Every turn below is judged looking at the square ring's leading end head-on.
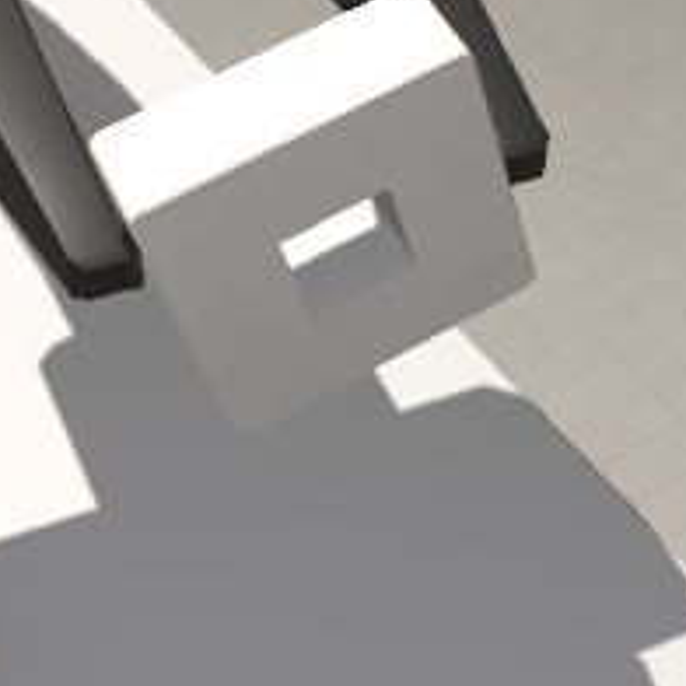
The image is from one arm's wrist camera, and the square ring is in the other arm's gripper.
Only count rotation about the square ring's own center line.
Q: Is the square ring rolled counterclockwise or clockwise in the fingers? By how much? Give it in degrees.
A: Counterclockwise, 17 degrees
